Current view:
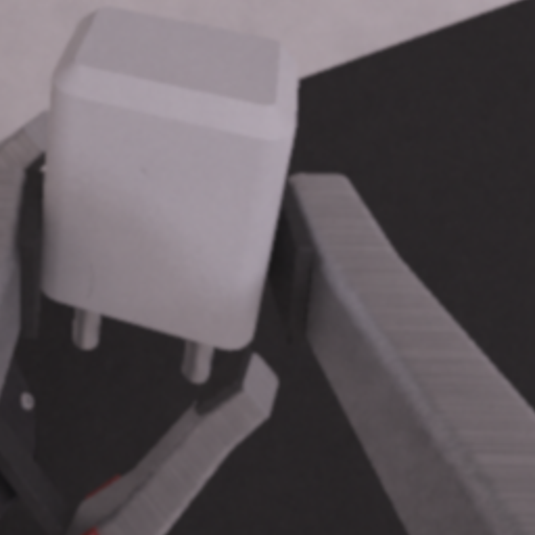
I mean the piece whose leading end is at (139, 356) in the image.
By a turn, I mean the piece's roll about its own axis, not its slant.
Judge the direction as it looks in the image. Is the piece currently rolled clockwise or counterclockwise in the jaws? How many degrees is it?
Clockwise, 15 degrees
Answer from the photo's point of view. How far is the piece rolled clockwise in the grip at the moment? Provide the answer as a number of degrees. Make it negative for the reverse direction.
15
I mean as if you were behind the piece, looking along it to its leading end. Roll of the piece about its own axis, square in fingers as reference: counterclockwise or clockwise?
Clockwise
